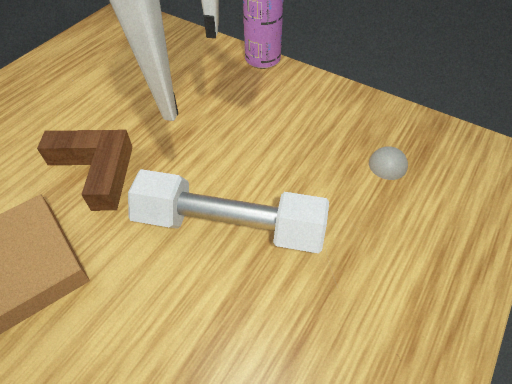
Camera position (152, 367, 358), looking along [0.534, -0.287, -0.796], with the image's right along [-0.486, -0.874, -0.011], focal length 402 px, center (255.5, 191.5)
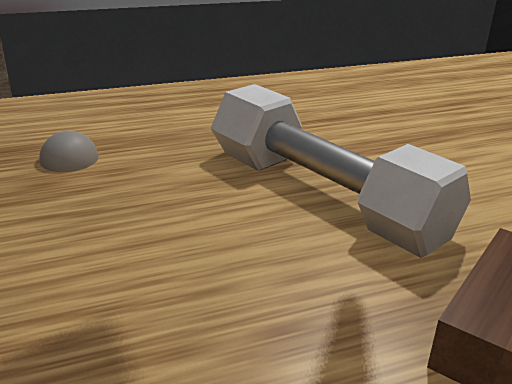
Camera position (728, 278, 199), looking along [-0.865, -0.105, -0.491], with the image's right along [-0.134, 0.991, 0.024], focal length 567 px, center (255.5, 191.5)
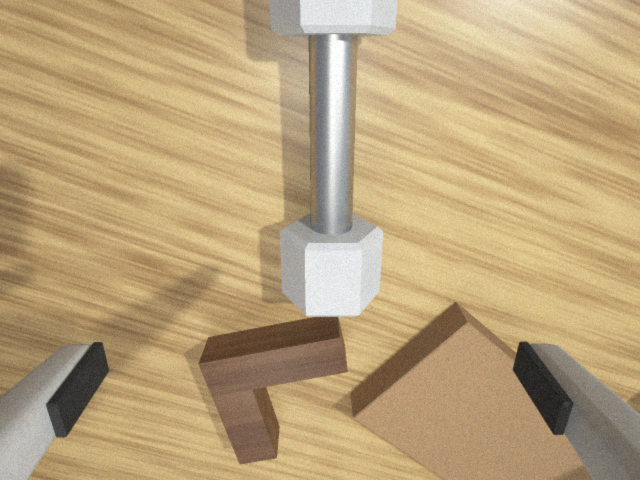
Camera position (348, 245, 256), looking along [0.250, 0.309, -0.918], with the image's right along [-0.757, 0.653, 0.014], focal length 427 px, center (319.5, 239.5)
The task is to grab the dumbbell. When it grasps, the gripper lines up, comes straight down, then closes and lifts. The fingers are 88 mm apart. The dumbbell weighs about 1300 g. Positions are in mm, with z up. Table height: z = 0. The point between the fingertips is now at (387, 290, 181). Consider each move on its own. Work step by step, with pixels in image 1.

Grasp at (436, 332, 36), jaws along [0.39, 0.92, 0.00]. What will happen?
Open fingertips: (113, 181) and (198, 173)
Their height above the table: 36 mm
Way in: clear.
The fingers overlap it by 16 mm from their tips.
They meet a corner or a slope.
That's too steep for friction to hold.
Answer: It slips out as the fingers close.

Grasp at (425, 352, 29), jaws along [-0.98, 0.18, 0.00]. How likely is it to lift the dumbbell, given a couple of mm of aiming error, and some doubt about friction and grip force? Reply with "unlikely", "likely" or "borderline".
Open fingertips: (136, 165) and (150, 231)
Their height above the table: 29 mm
Way in: clear.
The fingers overlap it by 24 mm from their tips.
They meet a corner or a slope.
That's too steep for friction to hold.
Answer: unlikely
